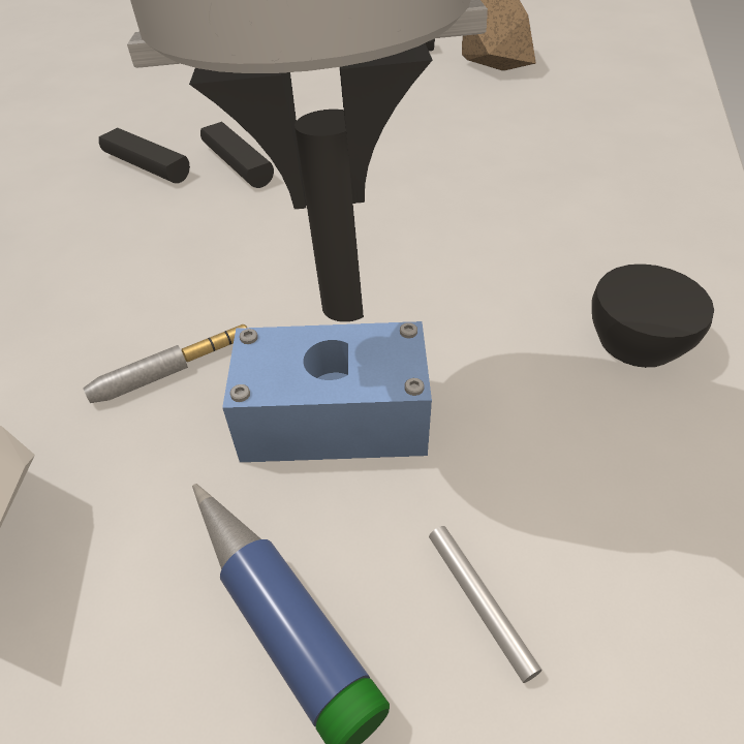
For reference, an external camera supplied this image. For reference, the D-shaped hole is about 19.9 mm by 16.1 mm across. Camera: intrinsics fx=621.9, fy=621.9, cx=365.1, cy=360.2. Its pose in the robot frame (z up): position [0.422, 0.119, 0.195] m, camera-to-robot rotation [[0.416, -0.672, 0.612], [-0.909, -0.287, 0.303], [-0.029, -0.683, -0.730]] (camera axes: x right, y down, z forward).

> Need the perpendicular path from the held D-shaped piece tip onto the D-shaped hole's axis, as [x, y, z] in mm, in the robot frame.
[-7.8, 4.1, 0.0]
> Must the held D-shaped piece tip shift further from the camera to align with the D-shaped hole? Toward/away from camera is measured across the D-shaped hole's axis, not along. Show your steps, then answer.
Lower end at (347, 305), D-shaped hole at (330, 359)
Gap along the axis ≈ 20.9 mm
Pushed straight in, it lands at (350, 348)
Its miss has a component of 9.6 px further from the camera
Scale that way ≈ 1.99 px/mm
Offset = 9.6 / 1.99 = 4.8 mm
=> No
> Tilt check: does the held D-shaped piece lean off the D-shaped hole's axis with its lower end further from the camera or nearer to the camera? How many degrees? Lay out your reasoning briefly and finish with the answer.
If it were straight, the held D-shaped piece would be seen about 48° from end-on
It's seen about 52° from end-on
Its rear end leans 52 - 48 = 4° further from the camera, so its lower end points nearer to the camera
=> Nearer, 4°
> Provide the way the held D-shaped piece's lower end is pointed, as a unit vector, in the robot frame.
[-0.04, -0.06, -1.00]
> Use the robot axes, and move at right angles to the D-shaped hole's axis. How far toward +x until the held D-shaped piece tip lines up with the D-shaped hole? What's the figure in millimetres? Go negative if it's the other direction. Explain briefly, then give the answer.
Move to the right ≈ -7.4 mm, along [0.49, -0.87, 0.00]
Move further from the camera ≈ -4.8 mm, along [0.87, 0.49, 0.00]
x: -7.4 × 0.49 + -4.8 × 0.87 = -7.8 mm
=> -7.8
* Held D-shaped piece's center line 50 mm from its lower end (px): (331, 167)
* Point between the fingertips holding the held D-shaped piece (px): (329, 199)
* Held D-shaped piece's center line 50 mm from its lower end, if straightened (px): (338, 172)
